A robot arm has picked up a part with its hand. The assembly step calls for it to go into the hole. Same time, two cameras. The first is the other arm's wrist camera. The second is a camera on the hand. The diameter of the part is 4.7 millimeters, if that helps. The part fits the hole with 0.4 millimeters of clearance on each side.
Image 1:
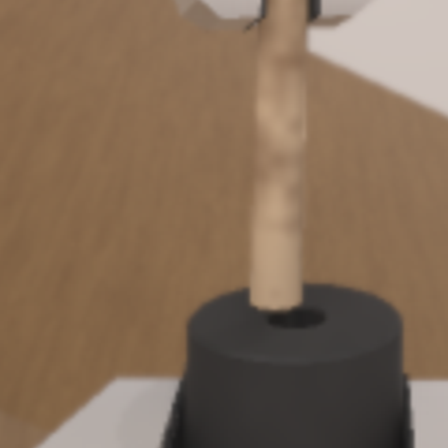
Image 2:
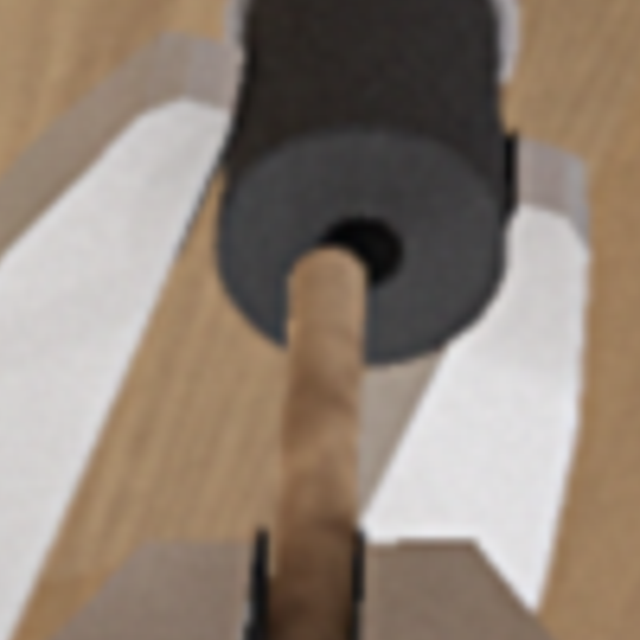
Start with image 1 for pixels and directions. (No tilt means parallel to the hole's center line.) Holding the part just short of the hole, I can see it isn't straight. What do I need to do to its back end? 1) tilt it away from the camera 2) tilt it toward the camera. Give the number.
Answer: 2
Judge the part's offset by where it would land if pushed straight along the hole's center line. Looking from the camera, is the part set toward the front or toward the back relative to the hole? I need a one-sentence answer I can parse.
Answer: It is set toward the front.
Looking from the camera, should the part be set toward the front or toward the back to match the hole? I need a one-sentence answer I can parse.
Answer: It should be set toward the back.
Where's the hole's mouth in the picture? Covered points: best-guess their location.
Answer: [295, 316]
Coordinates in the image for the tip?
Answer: [275, 304]
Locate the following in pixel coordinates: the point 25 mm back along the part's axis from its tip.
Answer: [283, 17]
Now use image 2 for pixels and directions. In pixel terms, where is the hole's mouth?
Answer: [361, 253]
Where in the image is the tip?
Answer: [328, 276]
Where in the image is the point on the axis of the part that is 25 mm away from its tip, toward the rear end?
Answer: [311, 613]
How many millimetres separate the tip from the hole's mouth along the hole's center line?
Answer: 1 mm
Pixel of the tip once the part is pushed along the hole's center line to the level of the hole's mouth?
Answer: [329, 260]
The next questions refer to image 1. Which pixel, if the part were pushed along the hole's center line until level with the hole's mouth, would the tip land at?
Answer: [275, 321]
